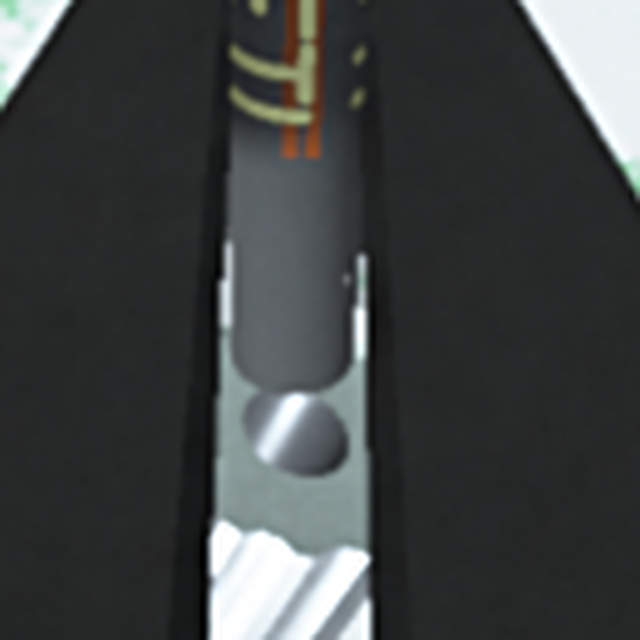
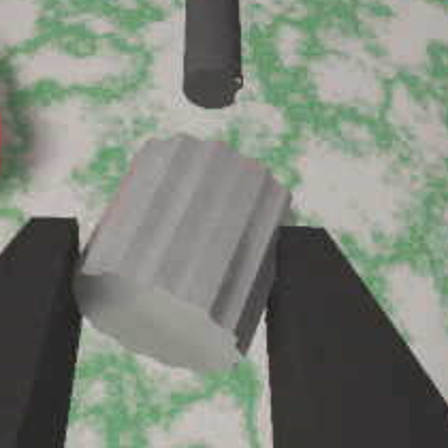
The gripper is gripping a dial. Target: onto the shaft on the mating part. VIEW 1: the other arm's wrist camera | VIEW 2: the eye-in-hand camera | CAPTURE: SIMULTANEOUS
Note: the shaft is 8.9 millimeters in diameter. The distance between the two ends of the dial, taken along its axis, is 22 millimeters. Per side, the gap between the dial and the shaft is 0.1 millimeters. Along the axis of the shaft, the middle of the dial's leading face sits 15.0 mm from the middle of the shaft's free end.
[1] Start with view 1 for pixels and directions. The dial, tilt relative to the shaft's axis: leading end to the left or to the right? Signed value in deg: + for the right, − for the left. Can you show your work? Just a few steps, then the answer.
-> Leading end at [296, 431]
20 mm back along its center line: [217, 566]
If it were straight, that would be at [294, 579]
The difference has a component of 77.7 px to the left
At about 11.37 px/mm, that's 77.7 / 11.37 = 6.8 mm
Its tail end leans asin(6.8 / 20) = 20° that way, so its leading end points to the right
=> 20
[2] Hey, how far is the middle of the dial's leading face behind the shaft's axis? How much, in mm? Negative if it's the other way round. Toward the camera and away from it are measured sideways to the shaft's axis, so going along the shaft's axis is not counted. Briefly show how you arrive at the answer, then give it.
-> View 1: leading end at [296, 431], shaft at [293, 351]
View 2: leading end at [213, 194], shaft at [212, 89]
Let g be the gap along the axis, d the offset away from view 1's camera, and s the offset to the right in view 1
s ≈ 0.4 mm
In view 1 it looks 6.5 mm out along the axis: 0.7 g - 0.72 d = 6.5
In view 2 it looks 14.8 mm out along the axis: 0.72 g + 0.69 d + 0.04 s = 14.8
Solving: g = 15.1 mm, d = 5.7 mm
=> 5.7
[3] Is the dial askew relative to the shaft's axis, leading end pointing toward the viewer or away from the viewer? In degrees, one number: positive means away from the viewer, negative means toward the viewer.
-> -1
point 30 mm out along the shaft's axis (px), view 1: [290, 597]
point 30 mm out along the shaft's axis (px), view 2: [212, 266]
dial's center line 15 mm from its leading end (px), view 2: [173, 281]
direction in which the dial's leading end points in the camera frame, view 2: [0.38, -0.80, 0.48]
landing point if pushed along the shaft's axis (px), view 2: [213, 114]
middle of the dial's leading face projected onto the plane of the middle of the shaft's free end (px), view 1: [298, 296]
